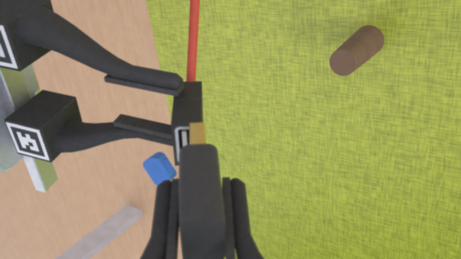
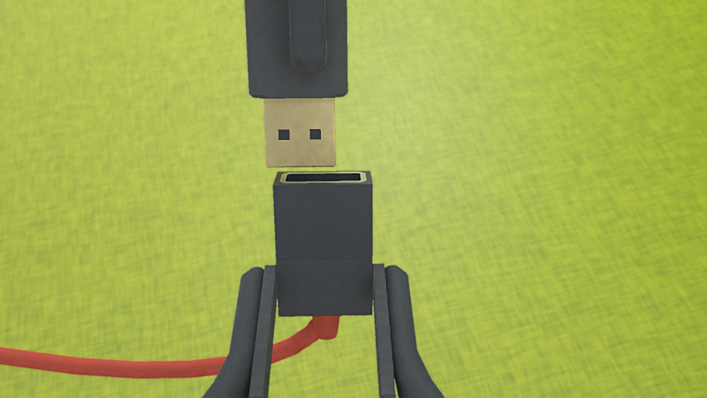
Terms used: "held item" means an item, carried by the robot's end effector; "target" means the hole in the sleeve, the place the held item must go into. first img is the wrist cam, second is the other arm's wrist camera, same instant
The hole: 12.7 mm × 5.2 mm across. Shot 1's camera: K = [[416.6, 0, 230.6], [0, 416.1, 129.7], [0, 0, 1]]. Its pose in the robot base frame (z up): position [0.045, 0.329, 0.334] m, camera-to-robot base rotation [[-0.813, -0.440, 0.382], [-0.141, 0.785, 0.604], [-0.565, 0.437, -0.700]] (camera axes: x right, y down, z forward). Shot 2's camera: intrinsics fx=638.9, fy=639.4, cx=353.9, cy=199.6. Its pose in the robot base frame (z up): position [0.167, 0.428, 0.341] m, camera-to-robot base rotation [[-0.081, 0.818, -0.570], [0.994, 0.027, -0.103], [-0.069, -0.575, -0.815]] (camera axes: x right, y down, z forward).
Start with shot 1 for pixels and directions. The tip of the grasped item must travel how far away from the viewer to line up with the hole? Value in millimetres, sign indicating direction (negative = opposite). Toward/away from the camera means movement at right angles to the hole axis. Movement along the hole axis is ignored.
4.1
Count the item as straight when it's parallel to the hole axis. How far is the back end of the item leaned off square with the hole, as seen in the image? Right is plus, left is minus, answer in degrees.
3°
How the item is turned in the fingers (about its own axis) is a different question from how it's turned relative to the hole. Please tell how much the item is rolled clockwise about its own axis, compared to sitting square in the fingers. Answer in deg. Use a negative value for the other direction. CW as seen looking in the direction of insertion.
0
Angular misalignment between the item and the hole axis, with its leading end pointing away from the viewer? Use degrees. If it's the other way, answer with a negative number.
0
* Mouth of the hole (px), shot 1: (187, 145)
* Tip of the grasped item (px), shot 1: (197, 138)
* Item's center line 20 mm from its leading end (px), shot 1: (200, 186)
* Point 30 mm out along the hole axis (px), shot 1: (184, 223)
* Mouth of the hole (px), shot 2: (323, 177)
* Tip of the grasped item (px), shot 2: (301, 164)
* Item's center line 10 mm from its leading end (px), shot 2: (299, 107)
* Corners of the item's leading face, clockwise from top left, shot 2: (268, 162), (335, 162), (335, 167), (265, 168)
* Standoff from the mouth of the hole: 1.5 mm
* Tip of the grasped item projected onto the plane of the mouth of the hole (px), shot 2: (301, 173)
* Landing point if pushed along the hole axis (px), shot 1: (197, 135)
